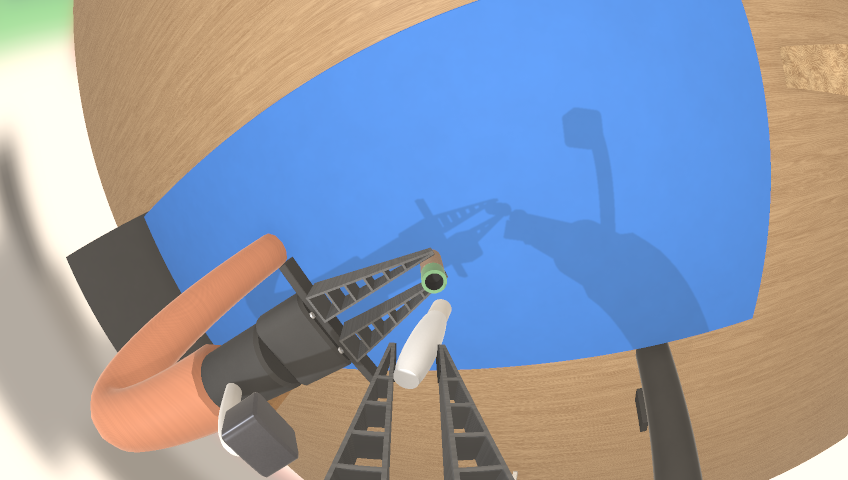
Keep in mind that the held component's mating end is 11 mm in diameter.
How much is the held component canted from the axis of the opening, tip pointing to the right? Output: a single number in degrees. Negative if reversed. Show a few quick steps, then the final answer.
Tip at [441, 307]
50 mm back along its center line: [412, 365]
If it were straight, that would be at [452, 364]
The difference has a component of 39.5 px to the left
At about 2.44 px/mm, that's 39.5 / 2.44 = 16.2 mm
Its rear end leans asin(16.2 / 50) = 19° that way, so its tip points to the right
Final answer: 19
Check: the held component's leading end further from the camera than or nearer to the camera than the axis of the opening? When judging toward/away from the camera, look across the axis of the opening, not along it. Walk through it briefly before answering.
Tip at [441, 307], opening at [434, 281]
Gap along the axis ≈ 27.2 mm
Pushed straight in, it lands at [438, 287]
Its miss has a component of 5.8 px further from the camera
Scale that way ≈ 1.46 px/mm
Offset = 5.8 / 1.46 = 4.0 mm
Final answer: further
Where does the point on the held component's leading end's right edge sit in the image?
[451, 307]
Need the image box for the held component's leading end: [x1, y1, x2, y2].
[432, 299, 451, 315]
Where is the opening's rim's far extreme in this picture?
[435, 290]
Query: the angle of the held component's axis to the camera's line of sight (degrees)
33°
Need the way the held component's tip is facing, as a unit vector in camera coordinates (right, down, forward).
[0.29, -0.31, 0.91]
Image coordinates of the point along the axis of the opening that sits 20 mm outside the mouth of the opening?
[436, 296]
